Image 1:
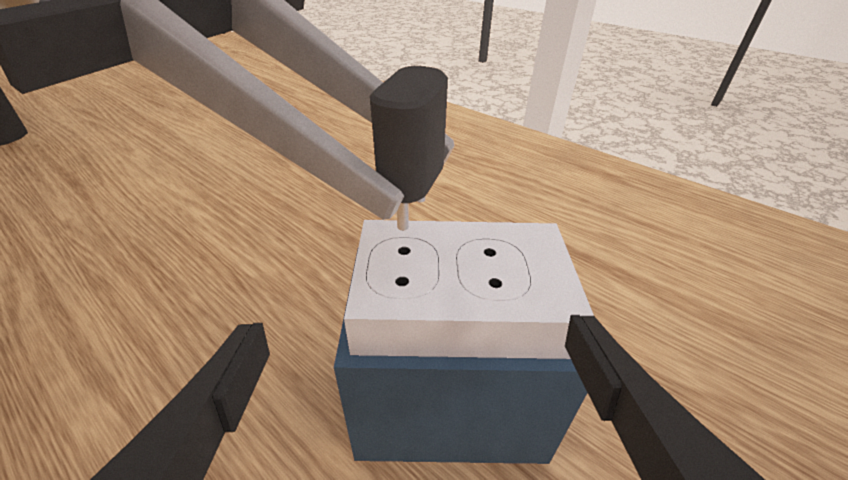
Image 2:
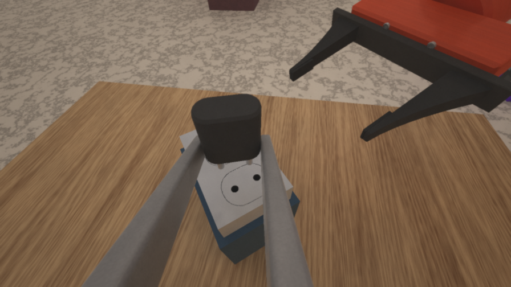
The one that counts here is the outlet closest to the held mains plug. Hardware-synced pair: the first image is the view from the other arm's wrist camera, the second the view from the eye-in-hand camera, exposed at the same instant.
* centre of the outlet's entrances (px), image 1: [403, 265]
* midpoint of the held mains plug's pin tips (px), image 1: [412, 213]
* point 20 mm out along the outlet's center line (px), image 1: [402, 228]
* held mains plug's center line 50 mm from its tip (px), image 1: [410, 87]
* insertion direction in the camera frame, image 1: [-0.02, 0.77, 0.64]
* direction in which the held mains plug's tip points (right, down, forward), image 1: [-0.01, 0.74, 0.67]
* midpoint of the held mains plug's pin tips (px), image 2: [235, 164]
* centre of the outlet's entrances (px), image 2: [246, 183]
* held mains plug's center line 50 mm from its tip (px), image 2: [226, 108]
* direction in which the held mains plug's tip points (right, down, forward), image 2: [0.01, 0.62, 0.78]
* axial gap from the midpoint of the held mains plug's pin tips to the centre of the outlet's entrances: 24.8 mm
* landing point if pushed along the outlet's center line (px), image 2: [239, 181]
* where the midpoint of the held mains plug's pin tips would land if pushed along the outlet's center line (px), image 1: [412, 259]

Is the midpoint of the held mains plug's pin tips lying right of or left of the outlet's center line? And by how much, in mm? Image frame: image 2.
left, 4.8 mm

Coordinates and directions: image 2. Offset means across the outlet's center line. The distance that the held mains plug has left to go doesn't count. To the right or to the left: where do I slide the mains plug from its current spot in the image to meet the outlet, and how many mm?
To the right, 4.8 mm

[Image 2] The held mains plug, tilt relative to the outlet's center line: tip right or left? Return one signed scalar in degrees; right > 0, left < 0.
-2

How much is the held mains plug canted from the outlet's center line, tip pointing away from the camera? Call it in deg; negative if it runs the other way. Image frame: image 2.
0

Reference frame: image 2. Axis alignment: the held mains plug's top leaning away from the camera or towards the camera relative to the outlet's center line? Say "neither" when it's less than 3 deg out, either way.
neither

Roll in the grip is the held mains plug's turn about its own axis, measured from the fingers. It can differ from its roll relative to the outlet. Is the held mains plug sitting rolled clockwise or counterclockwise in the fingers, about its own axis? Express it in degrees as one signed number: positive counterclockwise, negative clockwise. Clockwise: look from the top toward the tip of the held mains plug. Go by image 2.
9

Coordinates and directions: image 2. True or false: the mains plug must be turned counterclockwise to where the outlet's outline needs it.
True

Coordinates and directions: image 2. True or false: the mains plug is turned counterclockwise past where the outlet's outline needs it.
False

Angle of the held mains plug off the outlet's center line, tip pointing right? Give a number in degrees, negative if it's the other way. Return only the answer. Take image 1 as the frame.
1

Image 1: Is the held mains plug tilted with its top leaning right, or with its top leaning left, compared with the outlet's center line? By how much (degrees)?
left, 1 deg
